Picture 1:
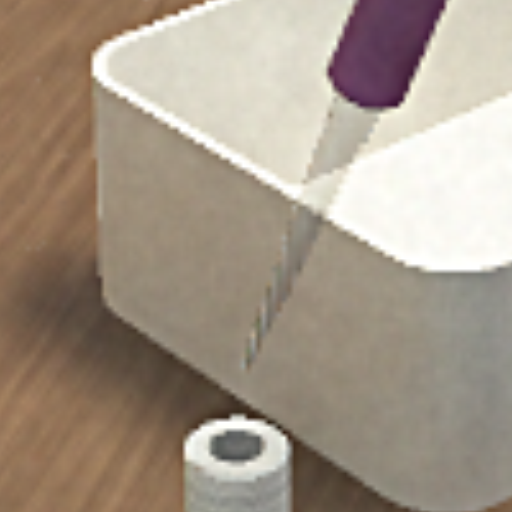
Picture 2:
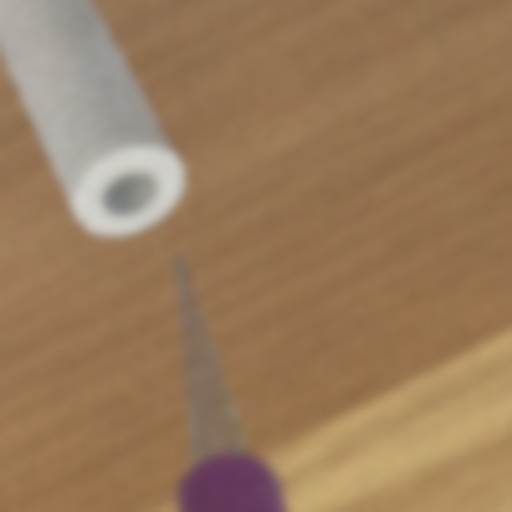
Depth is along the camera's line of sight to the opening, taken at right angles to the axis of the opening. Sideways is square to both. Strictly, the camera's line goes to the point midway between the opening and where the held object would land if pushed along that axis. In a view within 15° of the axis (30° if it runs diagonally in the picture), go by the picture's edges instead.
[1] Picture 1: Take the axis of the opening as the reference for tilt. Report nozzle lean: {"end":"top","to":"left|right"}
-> {"end":"top","to":"right"}
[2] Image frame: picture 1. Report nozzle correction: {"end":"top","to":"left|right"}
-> {"end":"top","to":"left"}
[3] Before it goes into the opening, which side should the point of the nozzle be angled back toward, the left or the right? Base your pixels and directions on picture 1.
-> It should be angled back toward the right.
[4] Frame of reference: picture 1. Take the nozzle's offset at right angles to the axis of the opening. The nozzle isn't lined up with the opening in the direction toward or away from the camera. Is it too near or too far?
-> Too near
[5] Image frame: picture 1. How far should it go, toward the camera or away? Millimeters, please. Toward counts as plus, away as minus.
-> -2 mm
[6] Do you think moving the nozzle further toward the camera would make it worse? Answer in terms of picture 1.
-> Yes
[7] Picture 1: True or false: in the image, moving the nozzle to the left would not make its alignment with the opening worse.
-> True
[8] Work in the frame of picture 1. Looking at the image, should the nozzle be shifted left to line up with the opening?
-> Yes
